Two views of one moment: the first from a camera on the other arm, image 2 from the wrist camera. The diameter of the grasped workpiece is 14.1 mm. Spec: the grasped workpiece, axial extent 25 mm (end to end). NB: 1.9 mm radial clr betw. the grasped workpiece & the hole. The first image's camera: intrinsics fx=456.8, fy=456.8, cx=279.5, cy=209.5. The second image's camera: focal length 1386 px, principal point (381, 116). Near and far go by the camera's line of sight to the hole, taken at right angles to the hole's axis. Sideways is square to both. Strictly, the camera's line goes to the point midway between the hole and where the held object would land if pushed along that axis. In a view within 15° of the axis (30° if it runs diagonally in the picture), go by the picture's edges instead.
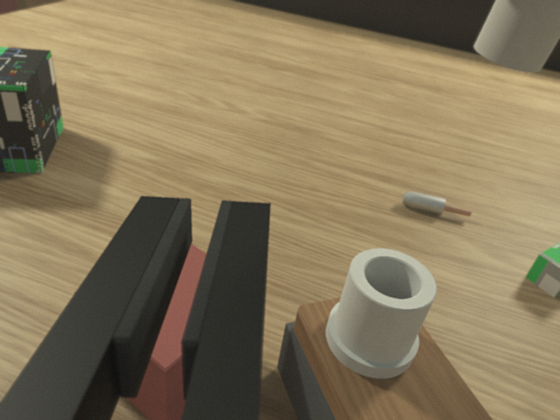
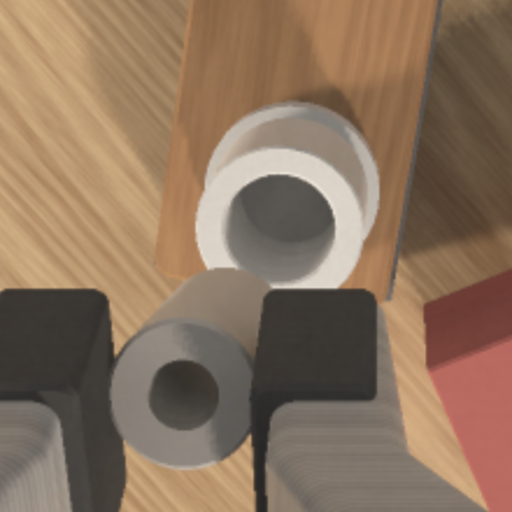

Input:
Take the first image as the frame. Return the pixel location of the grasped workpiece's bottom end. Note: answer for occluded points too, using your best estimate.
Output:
(506, 56)
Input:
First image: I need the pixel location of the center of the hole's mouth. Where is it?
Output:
(393, 276)
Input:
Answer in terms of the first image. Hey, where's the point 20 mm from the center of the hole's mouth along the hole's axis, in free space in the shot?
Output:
(412, 225)
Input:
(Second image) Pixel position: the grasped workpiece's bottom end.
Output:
(225, 331)
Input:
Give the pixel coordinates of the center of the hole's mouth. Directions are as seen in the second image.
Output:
(279, 229)
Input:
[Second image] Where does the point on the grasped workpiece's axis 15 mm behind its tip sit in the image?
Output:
(202, 366)
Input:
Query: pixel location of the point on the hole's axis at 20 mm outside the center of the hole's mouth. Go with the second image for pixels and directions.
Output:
(268, 264)
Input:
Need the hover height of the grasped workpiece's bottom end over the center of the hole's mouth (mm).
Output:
70
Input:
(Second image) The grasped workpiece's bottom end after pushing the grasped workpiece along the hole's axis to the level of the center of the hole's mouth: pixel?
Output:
(280, 183)
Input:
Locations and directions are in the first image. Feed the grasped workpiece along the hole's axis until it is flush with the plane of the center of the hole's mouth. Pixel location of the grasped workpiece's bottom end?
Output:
(409, 293)
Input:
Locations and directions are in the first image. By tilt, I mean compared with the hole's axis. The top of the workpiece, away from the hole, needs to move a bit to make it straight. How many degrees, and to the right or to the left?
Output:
5.9° to the left
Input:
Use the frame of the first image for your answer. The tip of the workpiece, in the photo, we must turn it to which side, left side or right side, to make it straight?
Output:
right
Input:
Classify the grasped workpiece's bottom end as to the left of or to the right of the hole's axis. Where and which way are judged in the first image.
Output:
Right
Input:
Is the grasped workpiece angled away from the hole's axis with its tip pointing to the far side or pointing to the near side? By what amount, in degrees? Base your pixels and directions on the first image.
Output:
2.1 degrees to the far side
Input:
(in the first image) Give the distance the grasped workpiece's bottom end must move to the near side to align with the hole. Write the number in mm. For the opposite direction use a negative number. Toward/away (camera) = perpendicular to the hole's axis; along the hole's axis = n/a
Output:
-4
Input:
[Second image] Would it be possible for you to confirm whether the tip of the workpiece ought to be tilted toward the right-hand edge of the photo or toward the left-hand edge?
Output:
It ought to be tilted toward the left-hand edge.
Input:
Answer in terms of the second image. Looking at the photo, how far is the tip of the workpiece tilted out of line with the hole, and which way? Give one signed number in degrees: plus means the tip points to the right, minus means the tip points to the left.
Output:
1.6°
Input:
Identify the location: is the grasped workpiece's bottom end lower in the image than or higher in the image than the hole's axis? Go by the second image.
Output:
Higher
